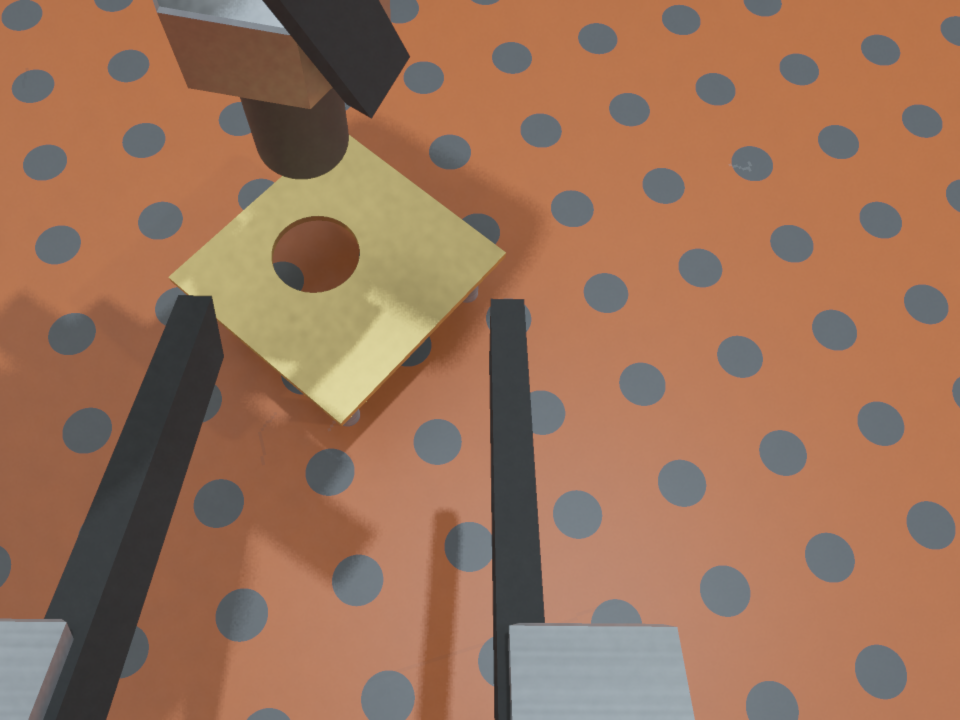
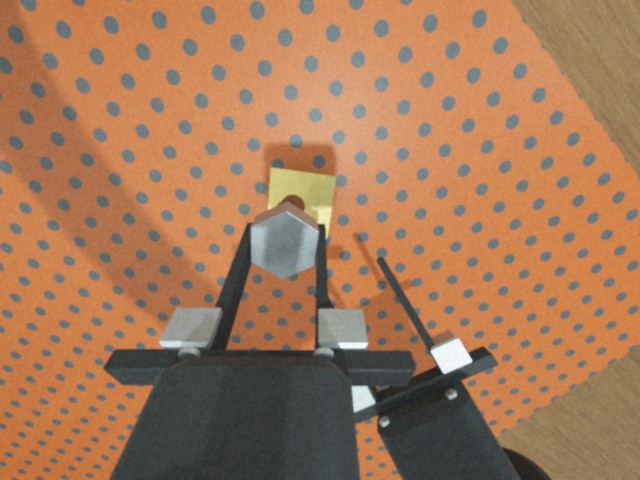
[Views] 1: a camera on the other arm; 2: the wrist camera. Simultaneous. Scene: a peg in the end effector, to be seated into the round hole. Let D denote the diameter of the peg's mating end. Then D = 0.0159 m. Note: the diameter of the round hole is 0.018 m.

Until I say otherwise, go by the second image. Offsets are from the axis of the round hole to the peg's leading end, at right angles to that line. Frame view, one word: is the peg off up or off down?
up
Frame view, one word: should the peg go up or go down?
down
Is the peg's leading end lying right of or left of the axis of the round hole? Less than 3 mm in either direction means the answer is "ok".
ok
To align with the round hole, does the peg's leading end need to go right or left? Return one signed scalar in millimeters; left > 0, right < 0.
0.3
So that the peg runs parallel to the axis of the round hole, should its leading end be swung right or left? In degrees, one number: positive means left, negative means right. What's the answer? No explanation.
-5
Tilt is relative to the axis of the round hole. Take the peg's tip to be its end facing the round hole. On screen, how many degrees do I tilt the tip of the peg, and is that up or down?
4°, down
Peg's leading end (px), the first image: (302,137)
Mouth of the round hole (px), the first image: (315,253)
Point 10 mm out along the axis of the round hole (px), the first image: (309,228)
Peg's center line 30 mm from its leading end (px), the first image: (277,28)
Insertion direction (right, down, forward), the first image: [-0.03, 0.39, 0.92]
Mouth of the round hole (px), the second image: (292,206)
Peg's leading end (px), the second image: (287,212)
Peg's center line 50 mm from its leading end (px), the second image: (284,247)
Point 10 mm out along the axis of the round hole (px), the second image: (291,209)
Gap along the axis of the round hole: 35.4 mm
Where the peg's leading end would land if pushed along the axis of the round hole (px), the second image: (293,201)
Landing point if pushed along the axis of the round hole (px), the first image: (326,242)
